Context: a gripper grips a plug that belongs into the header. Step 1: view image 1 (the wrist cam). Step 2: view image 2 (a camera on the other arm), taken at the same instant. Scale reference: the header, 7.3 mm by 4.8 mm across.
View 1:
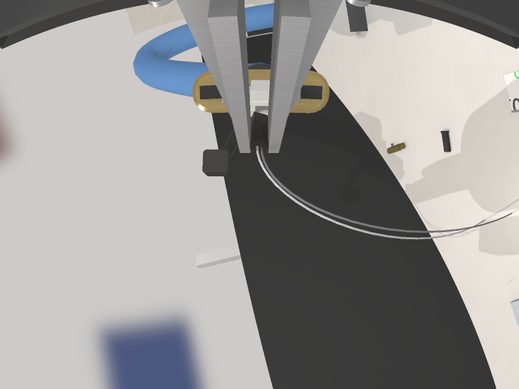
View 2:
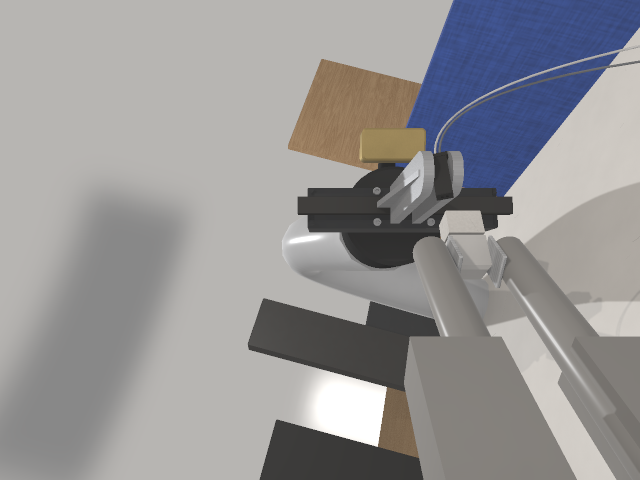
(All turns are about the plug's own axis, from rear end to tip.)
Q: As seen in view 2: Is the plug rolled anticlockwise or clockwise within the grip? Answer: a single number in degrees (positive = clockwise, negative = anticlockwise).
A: -19

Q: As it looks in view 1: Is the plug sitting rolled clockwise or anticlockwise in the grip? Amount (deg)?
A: clockwise, 19°

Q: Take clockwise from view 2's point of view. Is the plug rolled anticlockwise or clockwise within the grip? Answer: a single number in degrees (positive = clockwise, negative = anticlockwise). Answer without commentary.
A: -19
